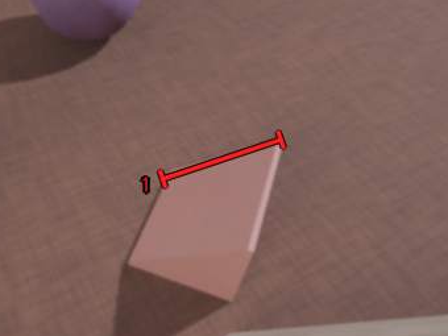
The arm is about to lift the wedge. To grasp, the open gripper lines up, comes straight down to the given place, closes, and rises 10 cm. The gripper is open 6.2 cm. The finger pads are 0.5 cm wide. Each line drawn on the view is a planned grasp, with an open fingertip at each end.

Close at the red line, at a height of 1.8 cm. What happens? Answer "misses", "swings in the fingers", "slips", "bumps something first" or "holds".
slips
